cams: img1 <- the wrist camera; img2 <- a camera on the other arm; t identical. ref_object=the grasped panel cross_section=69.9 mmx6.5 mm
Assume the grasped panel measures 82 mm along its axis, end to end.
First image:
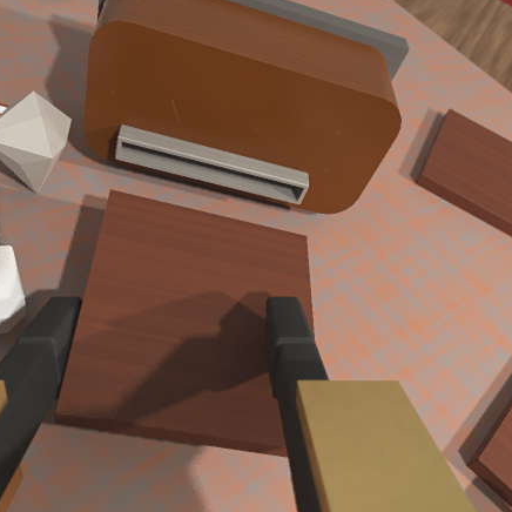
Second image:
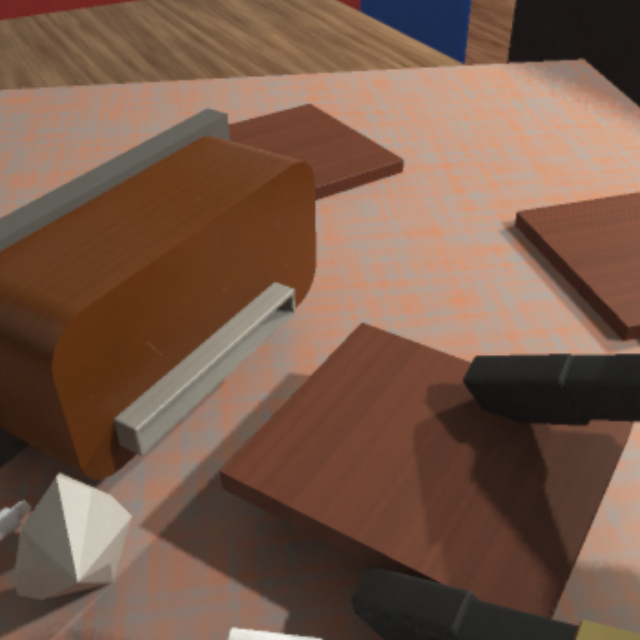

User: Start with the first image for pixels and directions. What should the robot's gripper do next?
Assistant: It's lined up and straight, so slide it straight in.
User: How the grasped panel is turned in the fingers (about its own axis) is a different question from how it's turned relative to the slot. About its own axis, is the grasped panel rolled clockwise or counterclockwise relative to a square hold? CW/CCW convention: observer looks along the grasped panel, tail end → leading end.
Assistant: clockwise
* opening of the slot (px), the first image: [213, 173]
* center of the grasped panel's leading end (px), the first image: [209, 219]
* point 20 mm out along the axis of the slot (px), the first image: [211, 208]
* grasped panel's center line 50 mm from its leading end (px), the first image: [201, 336]
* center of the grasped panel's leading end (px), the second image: [298, 396]
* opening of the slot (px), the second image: [225, 364]
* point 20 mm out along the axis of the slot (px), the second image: [282, 389]
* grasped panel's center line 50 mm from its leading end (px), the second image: [463, 468]
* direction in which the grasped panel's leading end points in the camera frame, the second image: [-0.85, -0.33, 0.41]
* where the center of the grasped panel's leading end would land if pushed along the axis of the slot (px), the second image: [225, 365]
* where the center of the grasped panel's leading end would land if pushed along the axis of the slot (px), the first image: [213, 173]
